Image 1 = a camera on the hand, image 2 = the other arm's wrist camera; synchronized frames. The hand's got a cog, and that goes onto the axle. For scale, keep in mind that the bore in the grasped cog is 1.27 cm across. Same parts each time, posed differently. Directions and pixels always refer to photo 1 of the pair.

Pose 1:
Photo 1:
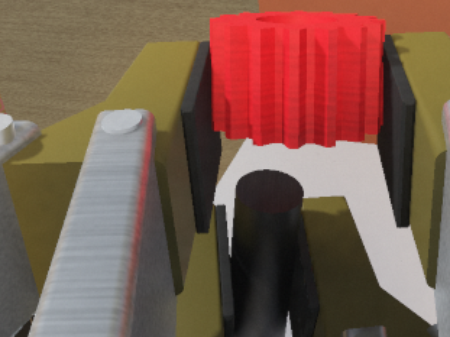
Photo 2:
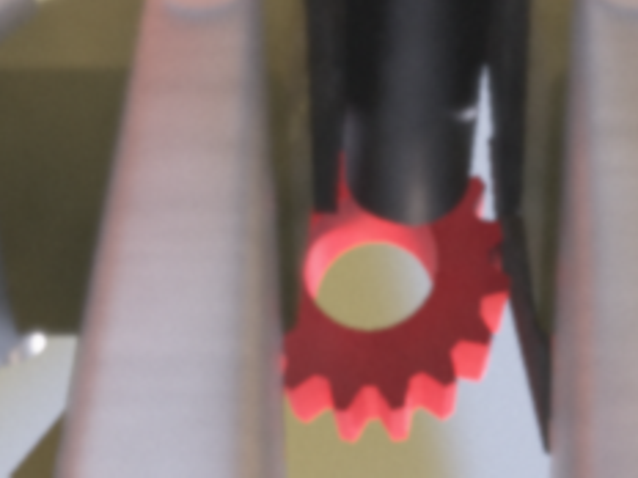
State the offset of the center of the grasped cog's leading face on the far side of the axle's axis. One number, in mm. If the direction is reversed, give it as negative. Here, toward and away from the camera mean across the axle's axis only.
0
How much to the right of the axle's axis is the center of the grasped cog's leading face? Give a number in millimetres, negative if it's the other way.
3
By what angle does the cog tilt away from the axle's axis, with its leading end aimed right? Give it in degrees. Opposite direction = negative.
6
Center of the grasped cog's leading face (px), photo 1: (296, 122)

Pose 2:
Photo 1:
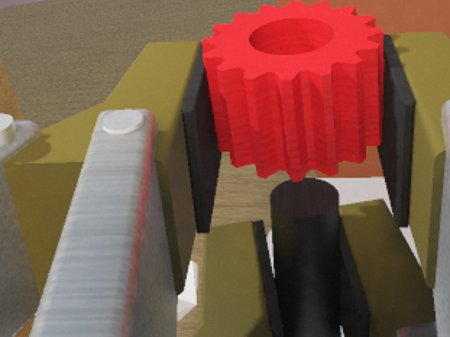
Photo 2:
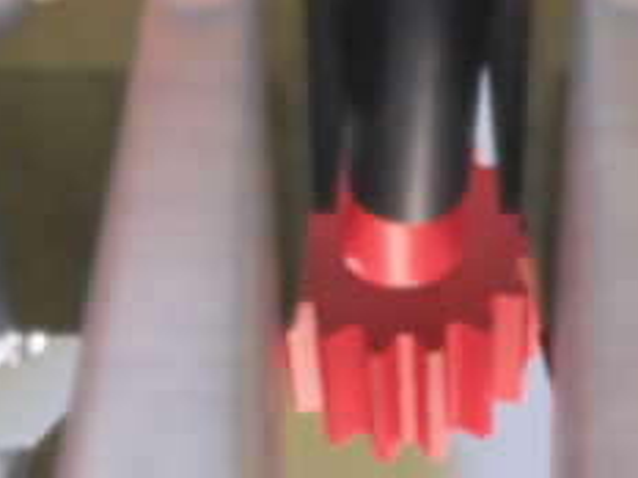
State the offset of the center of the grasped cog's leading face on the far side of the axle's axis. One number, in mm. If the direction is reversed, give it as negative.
2
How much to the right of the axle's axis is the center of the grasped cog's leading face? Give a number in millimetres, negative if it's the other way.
0
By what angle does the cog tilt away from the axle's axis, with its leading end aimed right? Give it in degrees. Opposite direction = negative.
3
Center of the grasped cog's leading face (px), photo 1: (300, 127)

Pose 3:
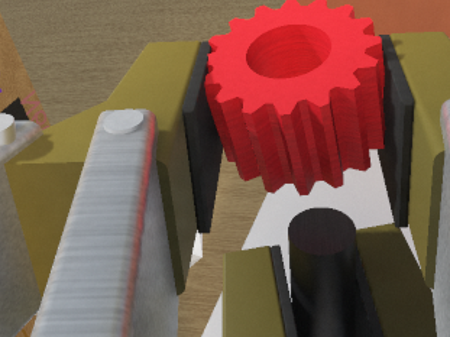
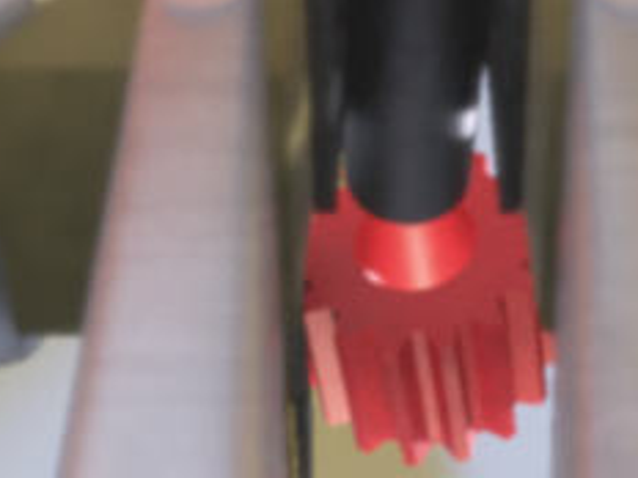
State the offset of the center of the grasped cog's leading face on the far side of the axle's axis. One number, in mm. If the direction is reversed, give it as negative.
4
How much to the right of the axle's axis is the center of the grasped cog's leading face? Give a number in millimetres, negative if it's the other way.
-2
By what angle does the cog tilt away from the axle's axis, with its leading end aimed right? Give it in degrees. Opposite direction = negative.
7
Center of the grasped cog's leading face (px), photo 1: (305, 128)

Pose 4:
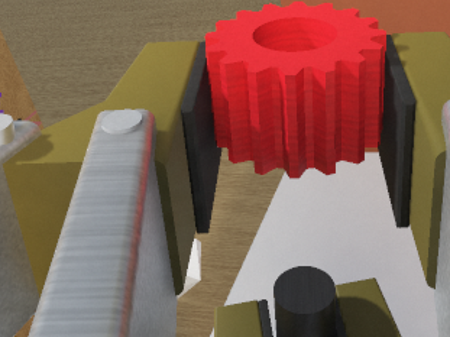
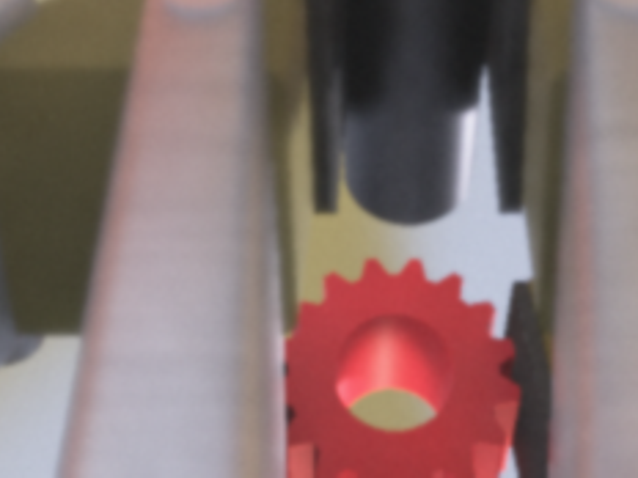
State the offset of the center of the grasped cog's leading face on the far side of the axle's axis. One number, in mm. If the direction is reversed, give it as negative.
0
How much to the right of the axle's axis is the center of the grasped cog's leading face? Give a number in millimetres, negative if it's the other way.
0
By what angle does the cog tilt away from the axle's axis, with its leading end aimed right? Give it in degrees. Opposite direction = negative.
0
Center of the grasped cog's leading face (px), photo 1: (298, 127)

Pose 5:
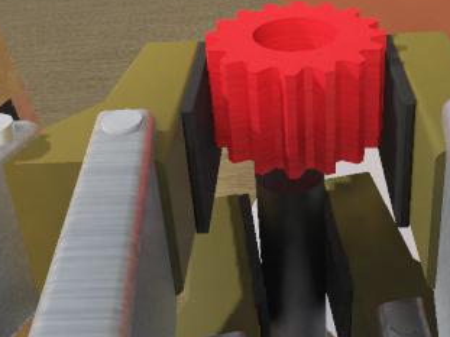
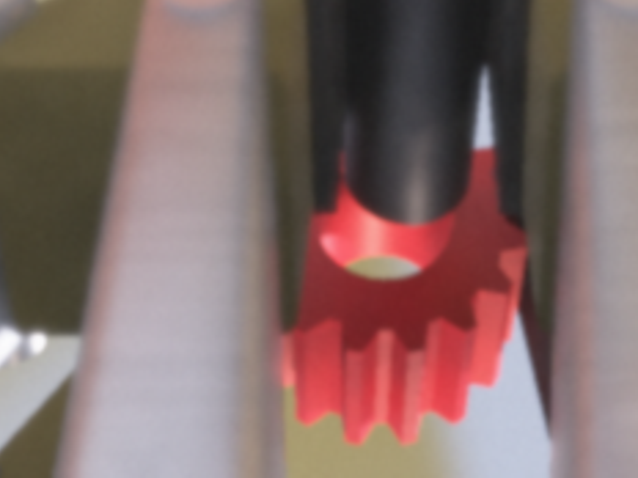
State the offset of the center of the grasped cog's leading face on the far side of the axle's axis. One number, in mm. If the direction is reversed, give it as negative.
1
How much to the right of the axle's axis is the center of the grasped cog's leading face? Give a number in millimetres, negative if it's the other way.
2
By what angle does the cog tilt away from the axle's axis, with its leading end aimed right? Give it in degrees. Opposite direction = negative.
0
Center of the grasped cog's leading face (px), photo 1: (298, 127)

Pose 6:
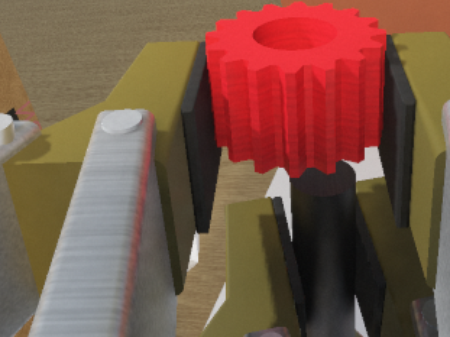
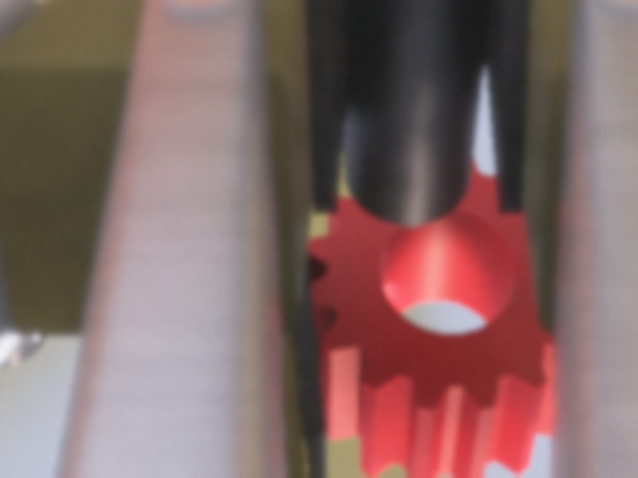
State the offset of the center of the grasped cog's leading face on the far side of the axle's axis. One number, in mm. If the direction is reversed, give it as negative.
-3
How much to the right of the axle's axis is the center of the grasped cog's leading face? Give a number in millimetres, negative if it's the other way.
-4
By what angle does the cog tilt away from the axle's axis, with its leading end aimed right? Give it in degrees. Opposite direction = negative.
0
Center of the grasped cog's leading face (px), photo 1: (298, 127)
